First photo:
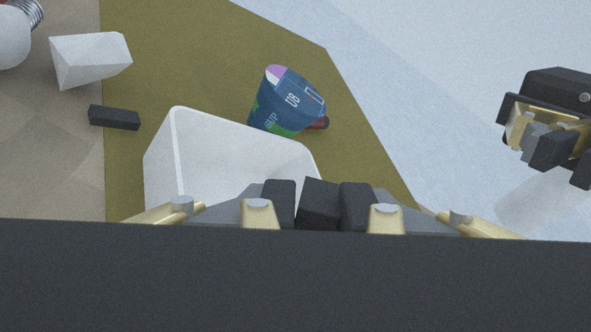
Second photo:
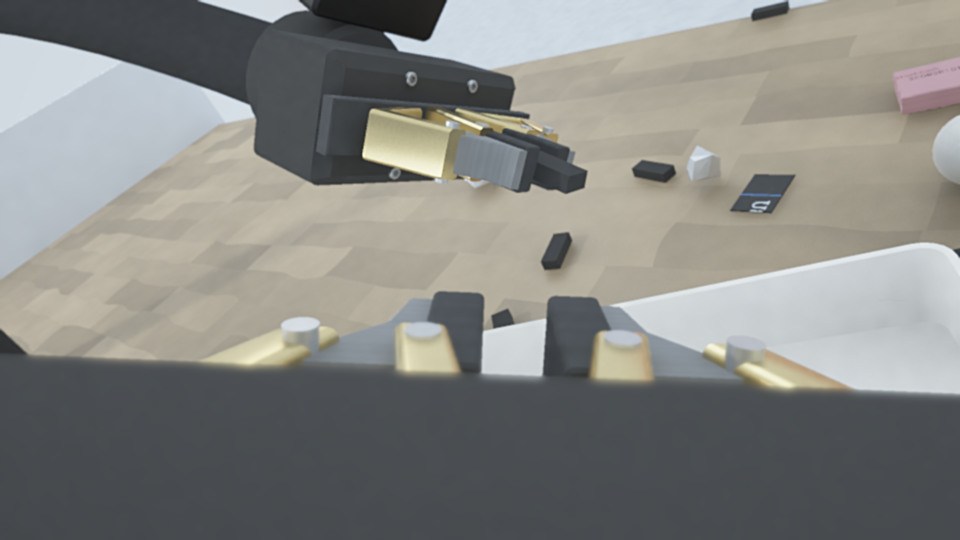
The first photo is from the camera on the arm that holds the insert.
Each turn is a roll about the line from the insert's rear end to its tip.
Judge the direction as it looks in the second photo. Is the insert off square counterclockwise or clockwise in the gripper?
Counterclockwise

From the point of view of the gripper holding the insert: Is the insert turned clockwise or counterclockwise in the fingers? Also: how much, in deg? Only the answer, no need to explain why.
Clockwise, 12 degrees

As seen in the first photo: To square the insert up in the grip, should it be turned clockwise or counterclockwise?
Counterclockwise
